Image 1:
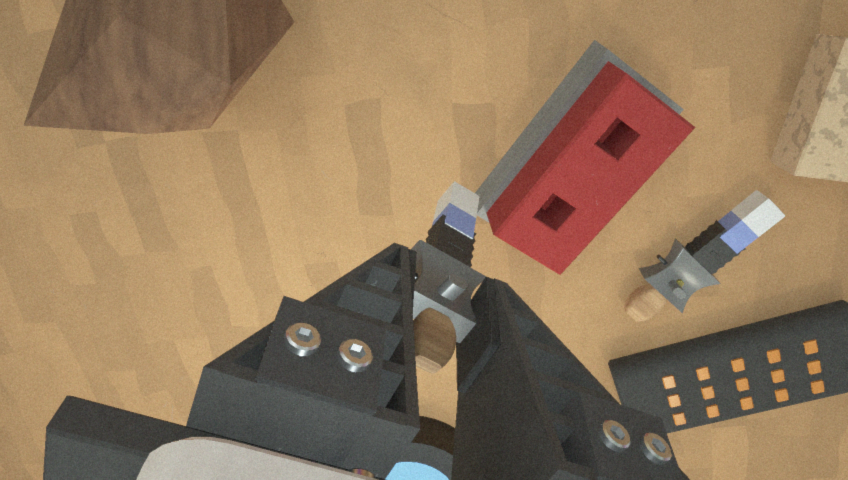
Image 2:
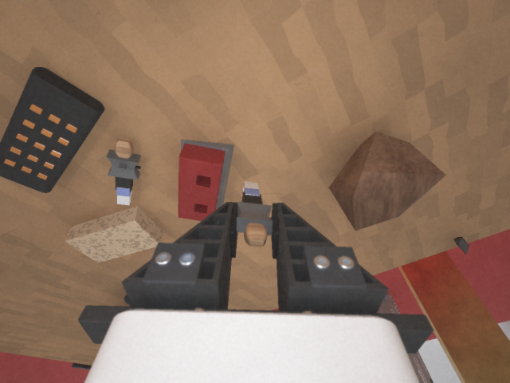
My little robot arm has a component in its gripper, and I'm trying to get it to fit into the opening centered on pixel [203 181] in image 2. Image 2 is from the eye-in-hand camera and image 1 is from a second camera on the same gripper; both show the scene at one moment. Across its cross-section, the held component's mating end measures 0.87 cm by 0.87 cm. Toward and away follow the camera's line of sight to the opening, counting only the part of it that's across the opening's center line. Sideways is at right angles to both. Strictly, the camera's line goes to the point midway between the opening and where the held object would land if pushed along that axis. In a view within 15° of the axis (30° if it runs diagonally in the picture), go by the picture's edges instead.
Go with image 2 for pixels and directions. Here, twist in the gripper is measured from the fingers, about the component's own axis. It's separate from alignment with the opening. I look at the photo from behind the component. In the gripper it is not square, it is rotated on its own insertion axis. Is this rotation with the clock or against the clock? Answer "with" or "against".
with
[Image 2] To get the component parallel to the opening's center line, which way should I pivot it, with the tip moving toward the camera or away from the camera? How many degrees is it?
Toward, 17.9°
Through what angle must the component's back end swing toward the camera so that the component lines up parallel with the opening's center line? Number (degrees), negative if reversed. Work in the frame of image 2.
-17.9
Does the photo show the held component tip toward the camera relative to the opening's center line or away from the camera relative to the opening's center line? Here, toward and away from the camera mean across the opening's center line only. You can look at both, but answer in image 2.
Toward
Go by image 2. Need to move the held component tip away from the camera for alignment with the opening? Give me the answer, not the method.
Yes
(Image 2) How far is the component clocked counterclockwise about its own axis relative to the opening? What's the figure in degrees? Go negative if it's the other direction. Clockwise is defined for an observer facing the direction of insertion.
2.6
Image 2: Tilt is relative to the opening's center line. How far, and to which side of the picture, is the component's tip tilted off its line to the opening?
2.7° to the left
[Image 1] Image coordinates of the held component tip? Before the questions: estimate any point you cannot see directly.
x=458, y=197
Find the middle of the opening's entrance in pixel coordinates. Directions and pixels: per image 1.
x=554, y=212
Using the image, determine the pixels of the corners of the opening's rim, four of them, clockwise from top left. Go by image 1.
x=553, y=193, x=576, y=208, x=556, y=231, x=533, y=216
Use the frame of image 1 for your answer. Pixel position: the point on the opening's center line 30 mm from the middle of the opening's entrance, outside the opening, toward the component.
x=582, y=263
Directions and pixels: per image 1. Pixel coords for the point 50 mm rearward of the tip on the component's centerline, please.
x=432, y=333
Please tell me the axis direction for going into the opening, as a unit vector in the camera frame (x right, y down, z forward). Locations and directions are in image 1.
[-0.05, -0.49, 0.87]
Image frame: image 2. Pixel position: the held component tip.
x=249, y=187
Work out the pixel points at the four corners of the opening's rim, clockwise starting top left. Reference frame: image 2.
x=196, y=175, x=210, y=177, x=209, y=187, x=196, y=185
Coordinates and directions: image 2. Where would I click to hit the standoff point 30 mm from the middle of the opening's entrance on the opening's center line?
x=194, y=214
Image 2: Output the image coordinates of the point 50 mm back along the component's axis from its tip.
x=255, y=232
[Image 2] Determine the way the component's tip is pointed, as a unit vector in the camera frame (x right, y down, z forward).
[-0.05, -0.45, 0.89]
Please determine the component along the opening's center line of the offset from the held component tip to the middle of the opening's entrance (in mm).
8.0 mm
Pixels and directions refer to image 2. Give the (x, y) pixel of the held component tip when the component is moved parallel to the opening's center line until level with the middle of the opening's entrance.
x=250, y=179
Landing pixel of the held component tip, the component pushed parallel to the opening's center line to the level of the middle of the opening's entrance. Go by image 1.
x=455, y=186
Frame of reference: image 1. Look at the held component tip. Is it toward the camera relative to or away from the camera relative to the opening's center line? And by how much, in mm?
Toward, 21.5 mm
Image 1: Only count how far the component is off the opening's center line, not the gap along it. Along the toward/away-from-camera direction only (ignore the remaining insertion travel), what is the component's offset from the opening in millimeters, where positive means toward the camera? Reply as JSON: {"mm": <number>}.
{"mm": 21.5}
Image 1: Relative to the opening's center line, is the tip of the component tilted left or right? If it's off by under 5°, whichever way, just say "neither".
Right
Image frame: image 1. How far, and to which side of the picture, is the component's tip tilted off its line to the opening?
16.6° to the right
